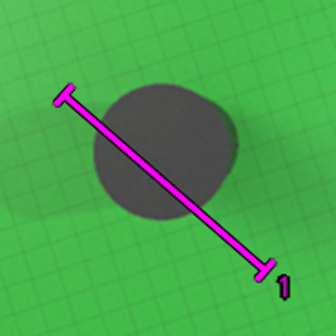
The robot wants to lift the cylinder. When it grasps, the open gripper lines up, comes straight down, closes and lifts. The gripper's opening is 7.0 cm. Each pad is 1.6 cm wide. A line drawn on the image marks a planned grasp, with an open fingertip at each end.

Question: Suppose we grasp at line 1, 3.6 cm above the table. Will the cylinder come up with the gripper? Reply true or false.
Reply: true
